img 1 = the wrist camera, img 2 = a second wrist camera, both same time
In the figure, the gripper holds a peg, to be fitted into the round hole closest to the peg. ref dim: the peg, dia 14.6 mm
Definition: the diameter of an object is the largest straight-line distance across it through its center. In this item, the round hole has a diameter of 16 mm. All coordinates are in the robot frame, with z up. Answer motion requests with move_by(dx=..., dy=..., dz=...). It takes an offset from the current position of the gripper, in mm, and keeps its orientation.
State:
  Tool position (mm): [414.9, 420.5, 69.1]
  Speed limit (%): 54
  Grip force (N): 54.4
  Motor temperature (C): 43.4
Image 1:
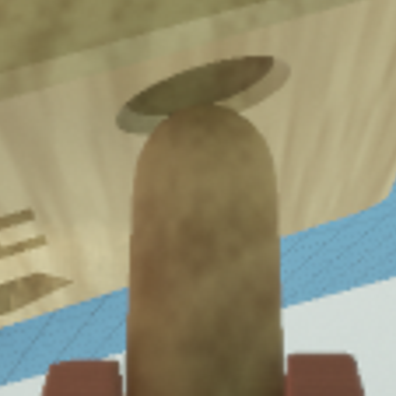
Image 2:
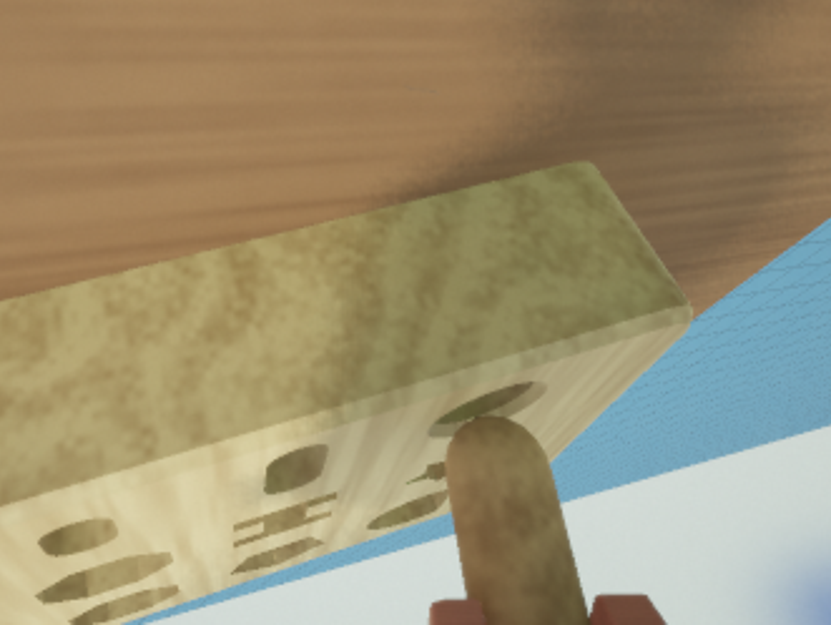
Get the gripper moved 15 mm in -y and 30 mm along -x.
move_by(dx=-30.0, dy=-15.0, dz=0.0)
